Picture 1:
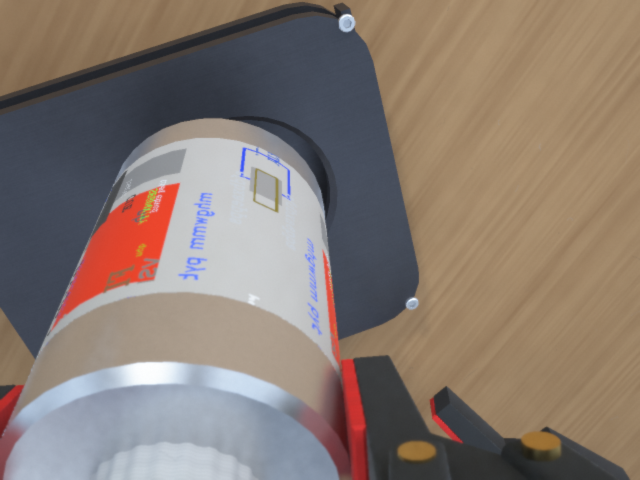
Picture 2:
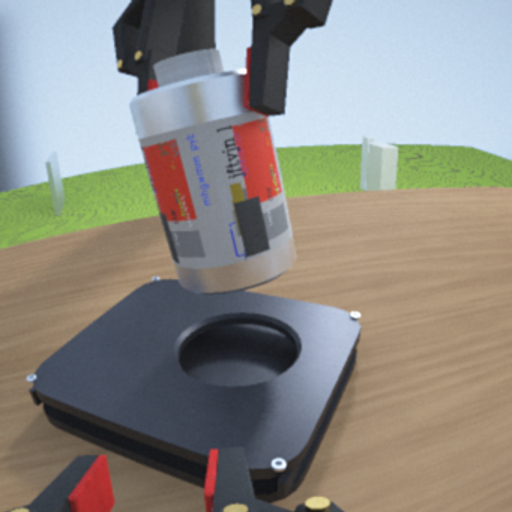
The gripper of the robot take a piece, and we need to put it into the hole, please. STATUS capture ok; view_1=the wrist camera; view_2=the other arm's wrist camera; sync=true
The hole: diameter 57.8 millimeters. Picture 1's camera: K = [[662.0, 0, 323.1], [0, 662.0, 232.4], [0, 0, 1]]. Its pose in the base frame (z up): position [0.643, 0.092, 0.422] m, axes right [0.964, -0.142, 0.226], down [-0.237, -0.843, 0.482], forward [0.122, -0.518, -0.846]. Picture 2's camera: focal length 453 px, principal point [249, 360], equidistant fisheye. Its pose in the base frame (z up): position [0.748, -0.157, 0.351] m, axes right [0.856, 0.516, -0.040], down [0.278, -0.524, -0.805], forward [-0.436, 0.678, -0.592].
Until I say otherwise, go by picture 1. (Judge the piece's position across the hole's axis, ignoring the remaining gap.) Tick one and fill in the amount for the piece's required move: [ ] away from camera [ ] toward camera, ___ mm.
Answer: Away from camera, 16.4 mm
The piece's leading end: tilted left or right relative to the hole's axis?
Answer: Right
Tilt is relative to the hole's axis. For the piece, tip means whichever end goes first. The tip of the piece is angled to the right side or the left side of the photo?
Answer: It is angled to the right side.
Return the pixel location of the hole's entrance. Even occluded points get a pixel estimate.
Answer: [246, 206]
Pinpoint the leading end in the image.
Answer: [220, 212]
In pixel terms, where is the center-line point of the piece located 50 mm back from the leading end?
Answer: [201, 335]
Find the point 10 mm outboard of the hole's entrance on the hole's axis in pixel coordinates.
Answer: [250, 220]
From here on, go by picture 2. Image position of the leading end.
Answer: [238, 269]
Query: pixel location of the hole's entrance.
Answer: [237, 345]
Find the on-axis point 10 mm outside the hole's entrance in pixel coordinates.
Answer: [236, 327]
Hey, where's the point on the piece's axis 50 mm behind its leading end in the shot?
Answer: [213, 168]
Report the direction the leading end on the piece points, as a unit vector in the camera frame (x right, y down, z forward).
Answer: [0.21, 0.83, 0.52]
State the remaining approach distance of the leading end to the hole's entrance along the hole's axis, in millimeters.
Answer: 31.1 mm
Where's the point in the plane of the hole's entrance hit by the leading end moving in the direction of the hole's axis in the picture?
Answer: [241, 325]
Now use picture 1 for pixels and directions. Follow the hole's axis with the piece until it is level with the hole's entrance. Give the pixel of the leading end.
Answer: [210, 166]
